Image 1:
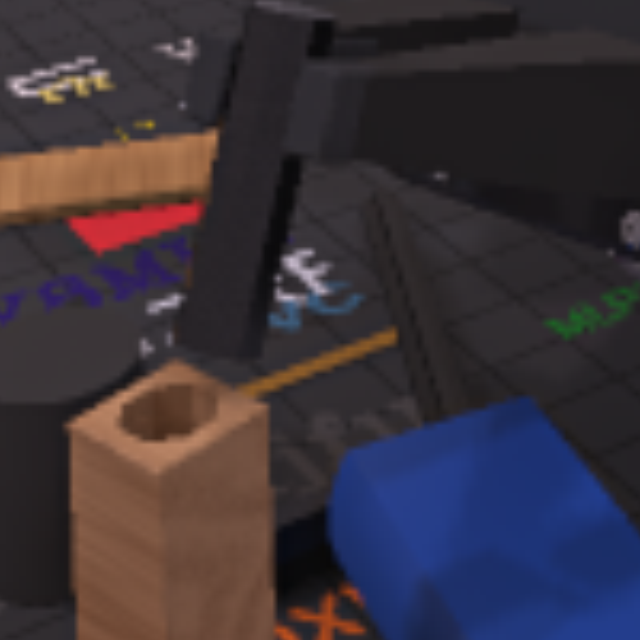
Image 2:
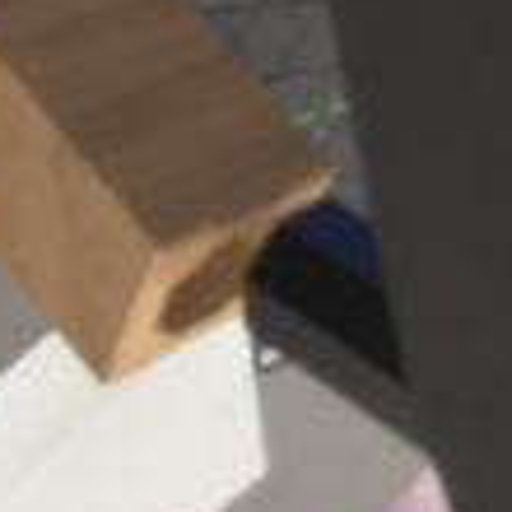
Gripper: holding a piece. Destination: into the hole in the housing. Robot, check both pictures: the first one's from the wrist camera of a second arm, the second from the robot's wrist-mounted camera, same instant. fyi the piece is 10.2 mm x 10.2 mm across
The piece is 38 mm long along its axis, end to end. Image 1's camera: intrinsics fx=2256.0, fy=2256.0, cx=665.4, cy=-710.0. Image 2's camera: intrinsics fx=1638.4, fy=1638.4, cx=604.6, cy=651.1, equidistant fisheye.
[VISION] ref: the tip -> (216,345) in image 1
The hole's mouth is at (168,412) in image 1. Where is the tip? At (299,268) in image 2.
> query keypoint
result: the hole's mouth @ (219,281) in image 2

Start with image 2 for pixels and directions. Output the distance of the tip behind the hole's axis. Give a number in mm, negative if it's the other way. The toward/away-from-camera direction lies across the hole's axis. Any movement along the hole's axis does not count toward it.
-5.2

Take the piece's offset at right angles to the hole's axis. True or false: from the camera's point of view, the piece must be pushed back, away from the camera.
True

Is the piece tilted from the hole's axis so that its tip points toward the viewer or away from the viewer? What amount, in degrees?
17.7° away

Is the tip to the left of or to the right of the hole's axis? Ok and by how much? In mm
4.6 mm right

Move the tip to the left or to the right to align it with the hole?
left

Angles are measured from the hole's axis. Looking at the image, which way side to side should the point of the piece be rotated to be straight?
Right

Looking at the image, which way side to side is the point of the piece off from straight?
Left
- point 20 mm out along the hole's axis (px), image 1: (162,245)
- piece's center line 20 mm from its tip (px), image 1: (256,167)
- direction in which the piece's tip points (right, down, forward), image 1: [-0.20, 0.96, -0.21]
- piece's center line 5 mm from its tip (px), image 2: (353,303)
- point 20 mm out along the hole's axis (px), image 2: (402,495)
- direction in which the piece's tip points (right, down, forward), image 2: [-0.77, -0.56, 0.31]
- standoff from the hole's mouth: 4.9 mm
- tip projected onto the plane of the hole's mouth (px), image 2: (254,216)
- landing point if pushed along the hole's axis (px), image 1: (217,384)
